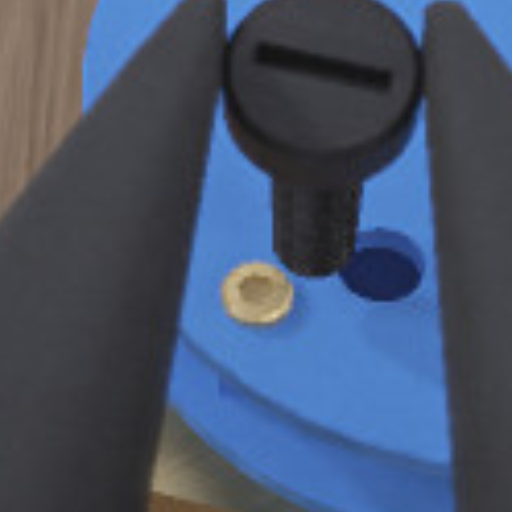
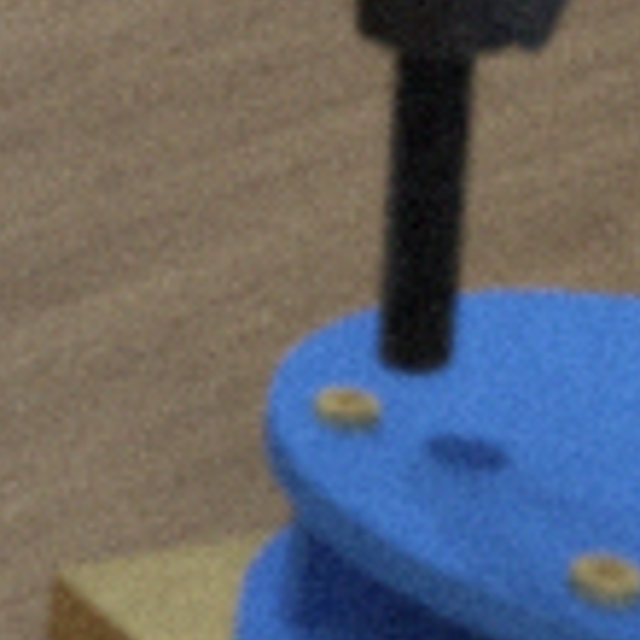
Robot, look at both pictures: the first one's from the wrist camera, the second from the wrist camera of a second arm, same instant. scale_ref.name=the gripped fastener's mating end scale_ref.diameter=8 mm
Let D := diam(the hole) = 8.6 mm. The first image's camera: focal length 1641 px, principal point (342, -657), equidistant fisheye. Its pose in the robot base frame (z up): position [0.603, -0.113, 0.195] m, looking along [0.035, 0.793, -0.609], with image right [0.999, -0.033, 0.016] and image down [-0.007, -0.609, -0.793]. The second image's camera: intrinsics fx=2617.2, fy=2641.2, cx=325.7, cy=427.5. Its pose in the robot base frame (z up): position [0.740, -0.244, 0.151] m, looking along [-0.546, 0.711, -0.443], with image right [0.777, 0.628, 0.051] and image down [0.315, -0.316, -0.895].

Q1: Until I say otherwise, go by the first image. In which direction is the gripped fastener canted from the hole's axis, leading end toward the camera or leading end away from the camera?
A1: Away

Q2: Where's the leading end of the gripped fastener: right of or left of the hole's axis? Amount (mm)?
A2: Left, 7 mm

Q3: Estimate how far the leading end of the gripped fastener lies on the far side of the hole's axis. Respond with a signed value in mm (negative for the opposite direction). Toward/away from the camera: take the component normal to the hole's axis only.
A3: -2

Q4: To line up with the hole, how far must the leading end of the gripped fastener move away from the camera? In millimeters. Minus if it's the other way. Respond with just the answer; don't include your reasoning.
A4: 2
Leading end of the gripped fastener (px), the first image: (314, 242)
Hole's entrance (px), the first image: (381, 264)
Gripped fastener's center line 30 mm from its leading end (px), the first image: (320, 118)
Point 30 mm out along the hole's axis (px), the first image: (403, 108)
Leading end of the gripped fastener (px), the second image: (414, 358)
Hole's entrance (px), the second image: (465, 453)
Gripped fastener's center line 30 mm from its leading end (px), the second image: (434, 66)
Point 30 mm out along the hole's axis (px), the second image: (519, 158)
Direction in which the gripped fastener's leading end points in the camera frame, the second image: [-0.05, 0.88, 0.47]
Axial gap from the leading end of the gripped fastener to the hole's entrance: 8 mm
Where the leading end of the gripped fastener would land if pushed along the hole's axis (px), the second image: (402, 431)
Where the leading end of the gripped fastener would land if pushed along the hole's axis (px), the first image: (311, 277)
